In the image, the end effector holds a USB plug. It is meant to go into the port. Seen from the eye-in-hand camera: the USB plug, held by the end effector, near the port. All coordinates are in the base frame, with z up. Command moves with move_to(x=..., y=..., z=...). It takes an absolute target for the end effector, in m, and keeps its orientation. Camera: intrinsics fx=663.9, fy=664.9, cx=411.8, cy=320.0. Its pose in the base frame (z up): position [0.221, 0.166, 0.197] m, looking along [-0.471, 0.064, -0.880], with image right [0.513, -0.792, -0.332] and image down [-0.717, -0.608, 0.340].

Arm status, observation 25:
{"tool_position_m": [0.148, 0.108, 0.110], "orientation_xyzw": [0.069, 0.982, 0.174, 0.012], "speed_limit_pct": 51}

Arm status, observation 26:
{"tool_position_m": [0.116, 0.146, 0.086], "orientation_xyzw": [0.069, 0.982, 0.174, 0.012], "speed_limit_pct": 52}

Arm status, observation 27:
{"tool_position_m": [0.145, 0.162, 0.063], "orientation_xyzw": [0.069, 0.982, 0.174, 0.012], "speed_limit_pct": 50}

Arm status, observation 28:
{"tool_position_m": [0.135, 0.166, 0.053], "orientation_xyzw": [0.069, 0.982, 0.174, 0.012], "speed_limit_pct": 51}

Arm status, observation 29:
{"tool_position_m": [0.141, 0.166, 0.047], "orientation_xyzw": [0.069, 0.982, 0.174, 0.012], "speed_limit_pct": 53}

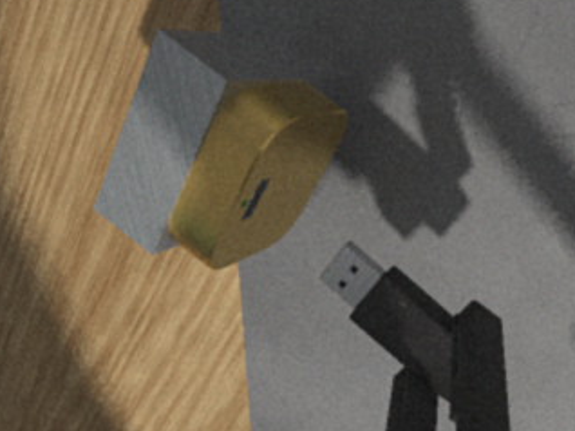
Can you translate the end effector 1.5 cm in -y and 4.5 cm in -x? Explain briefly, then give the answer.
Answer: Now at [0.141, 0.166, 0.047]
Move by [-0.045, -0.015, 0.000]
x: 0.141 - 0.045 = 0.096
y: 0.166 - 0.015 = 0.151
z: 0.047 + 0.000 = 0.047
Final answer: move_to(x=0.096, y=0.151, z=0.047)
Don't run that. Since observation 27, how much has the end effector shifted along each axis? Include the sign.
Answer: [-0.004, 0.004, -0.016]
